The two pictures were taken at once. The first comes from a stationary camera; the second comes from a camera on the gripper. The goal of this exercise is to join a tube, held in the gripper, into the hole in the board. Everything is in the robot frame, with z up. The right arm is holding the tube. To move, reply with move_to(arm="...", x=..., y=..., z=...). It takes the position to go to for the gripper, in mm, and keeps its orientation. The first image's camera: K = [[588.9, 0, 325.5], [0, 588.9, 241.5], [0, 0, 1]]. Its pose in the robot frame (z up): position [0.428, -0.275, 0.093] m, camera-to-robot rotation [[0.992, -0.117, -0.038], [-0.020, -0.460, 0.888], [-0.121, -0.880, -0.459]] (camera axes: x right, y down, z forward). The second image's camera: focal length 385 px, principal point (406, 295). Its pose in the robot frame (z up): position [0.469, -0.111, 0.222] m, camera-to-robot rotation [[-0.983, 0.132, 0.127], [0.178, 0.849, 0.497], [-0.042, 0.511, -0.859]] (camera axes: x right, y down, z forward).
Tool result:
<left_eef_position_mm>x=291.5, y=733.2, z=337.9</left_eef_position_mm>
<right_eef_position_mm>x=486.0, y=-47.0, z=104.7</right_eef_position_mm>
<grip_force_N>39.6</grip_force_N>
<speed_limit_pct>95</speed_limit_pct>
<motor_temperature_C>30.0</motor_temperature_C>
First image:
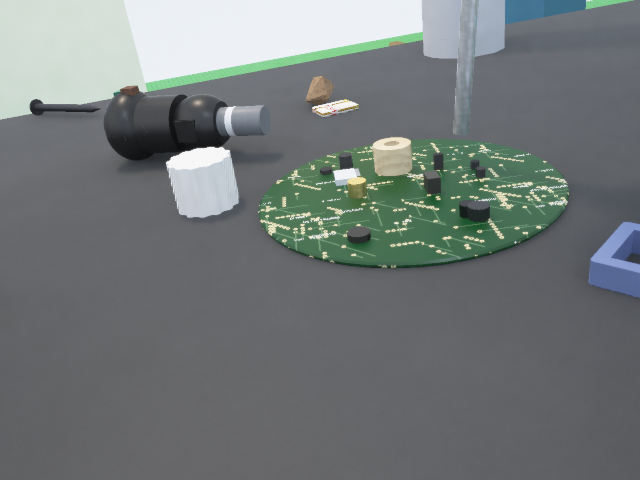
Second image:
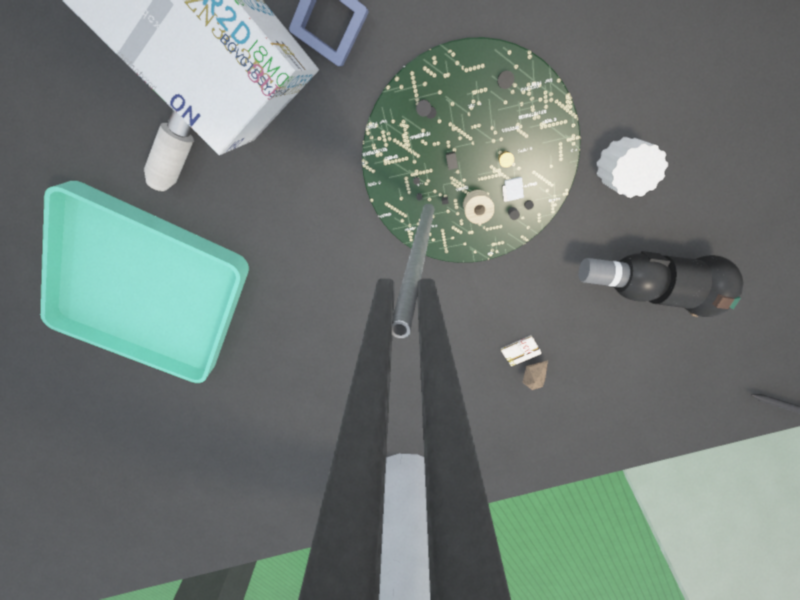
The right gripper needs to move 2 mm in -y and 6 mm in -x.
move_to(arm="right", x=480.0, y=-49.0, z=104.7)
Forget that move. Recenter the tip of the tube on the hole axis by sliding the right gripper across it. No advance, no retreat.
move_to(arm="right", x=458.4, y=-41.0, z=104.7)
